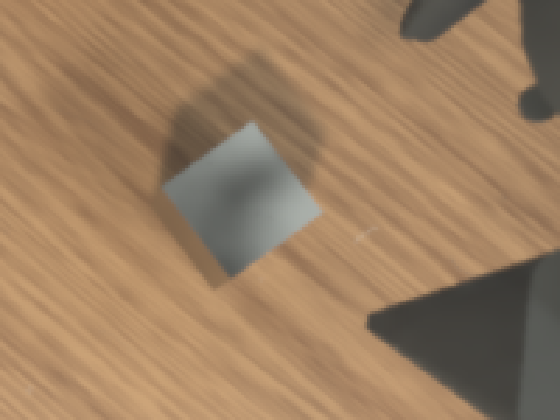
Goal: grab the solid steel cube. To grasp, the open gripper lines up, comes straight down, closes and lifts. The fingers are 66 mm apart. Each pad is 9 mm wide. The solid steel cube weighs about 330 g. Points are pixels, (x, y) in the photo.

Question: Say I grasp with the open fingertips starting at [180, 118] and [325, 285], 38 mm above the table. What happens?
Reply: The fingers miss it, and close on air.
